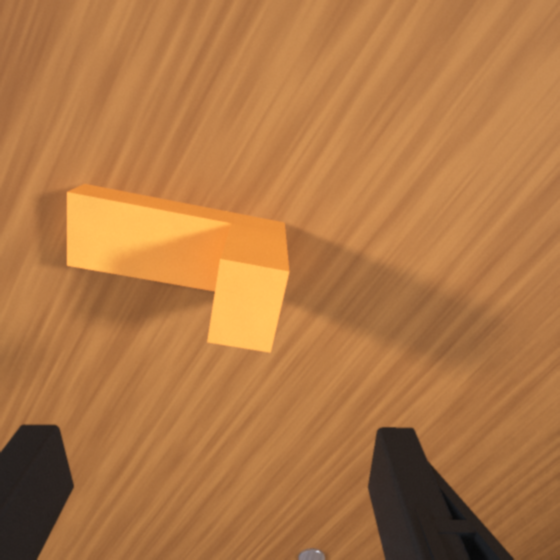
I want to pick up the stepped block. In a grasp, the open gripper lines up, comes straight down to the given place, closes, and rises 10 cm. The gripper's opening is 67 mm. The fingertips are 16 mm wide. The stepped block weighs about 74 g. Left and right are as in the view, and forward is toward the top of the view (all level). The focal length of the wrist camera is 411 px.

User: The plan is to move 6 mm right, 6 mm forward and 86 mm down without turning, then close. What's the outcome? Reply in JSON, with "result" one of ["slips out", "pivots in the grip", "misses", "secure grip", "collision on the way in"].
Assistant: {"result": "secure grip"}

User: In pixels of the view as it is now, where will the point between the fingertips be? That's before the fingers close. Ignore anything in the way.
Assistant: (260, 277)

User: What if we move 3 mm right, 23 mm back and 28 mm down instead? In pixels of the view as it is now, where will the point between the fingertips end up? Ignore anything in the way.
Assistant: (244, 438)

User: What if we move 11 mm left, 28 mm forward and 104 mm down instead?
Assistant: (219, 212)

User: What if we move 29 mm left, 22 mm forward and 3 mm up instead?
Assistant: (58, 389)
